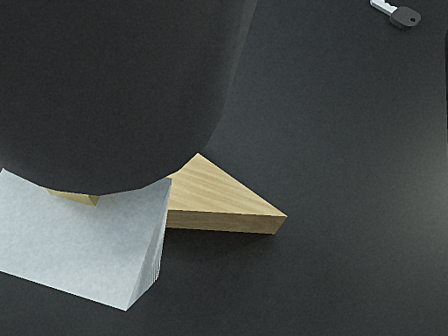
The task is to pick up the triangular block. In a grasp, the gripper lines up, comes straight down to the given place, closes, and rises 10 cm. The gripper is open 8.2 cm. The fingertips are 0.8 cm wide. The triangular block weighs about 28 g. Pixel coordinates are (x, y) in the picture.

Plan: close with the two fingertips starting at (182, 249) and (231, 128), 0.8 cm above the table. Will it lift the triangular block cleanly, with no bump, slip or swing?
Yes.
